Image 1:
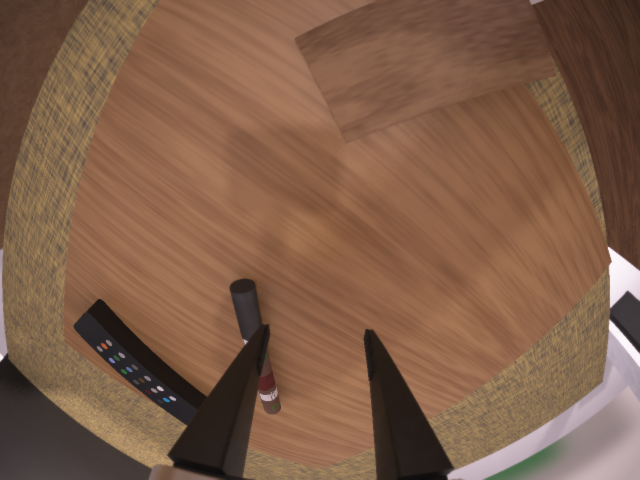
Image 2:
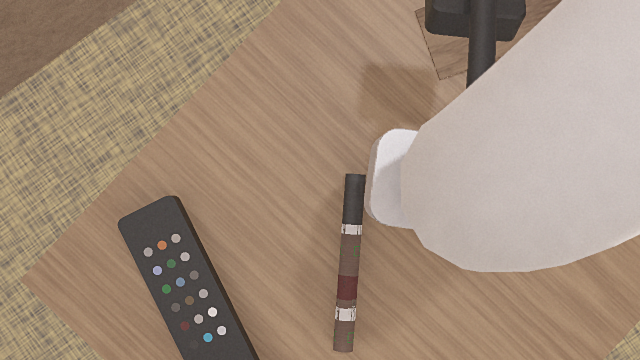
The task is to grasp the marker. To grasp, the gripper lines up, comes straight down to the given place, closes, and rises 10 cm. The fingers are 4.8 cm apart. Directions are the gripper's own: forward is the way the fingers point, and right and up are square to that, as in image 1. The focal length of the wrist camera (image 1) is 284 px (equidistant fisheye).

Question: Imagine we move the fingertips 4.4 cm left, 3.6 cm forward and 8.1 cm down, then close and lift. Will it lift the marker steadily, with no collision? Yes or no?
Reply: Yes

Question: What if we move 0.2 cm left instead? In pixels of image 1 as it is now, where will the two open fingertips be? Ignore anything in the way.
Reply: (265, 328) and (360, 333)

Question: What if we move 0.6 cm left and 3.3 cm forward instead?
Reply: (269, 290) and (349, 295)

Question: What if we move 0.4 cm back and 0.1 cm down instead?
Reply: (268, 335) and (364, 339)
